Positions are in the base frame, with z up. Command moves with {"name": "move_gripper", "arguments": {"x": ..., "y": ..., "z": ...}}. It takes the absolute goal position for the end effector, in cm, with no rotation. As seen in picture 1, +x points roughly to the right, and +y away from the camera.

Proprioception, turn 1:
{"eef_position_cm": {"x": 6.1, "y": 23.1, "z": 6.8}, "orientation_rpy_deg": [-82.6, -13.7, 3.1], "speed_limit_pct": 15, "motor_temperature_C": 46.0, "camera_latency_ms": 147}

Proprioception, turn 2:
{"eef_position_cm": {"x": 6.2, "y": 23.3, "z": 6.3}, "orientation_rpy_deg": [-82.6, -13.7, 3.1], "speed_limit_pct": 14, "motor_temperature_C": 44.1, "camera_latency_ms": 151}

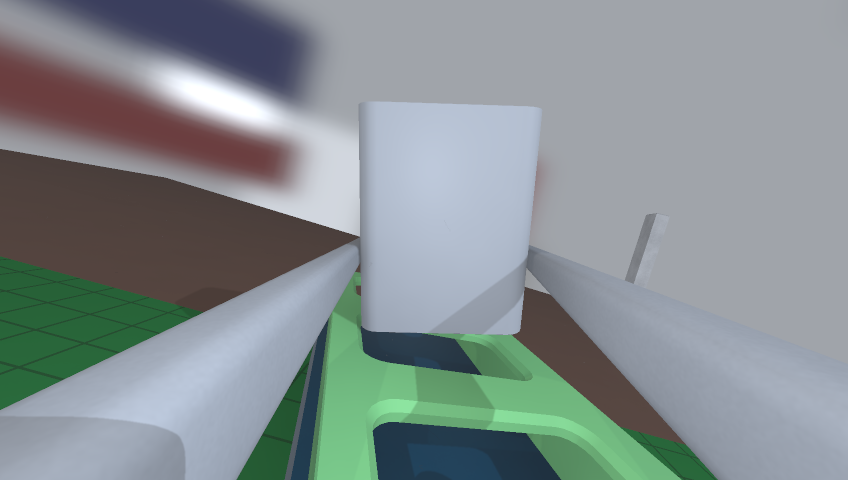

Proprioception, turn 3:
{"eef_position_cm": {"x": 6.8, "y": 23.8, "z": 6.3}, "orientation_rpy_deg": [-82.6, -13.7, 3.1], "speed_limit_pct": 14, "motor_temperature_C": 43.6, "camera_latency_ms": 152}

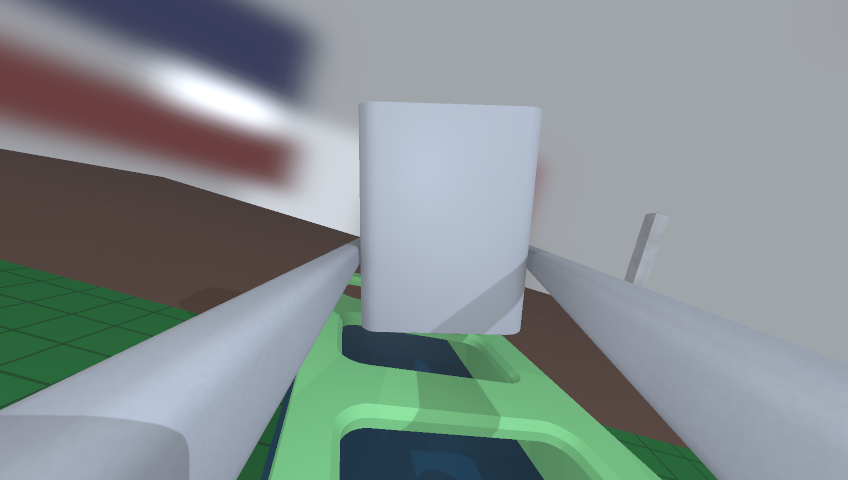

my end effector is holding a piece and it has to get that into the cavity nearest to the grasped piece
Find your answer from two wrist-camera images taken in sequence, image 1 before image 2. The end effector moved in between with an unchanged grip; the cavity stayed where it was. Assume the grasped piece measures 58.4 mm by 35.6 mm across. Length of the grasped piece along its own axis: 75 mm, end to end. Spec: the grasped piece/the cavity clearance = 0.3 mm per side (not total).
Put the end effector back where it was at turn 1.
{"name": "move_gripper", "arguments": {"x": 6.1, "y": 23.1, "z": 6.8}}
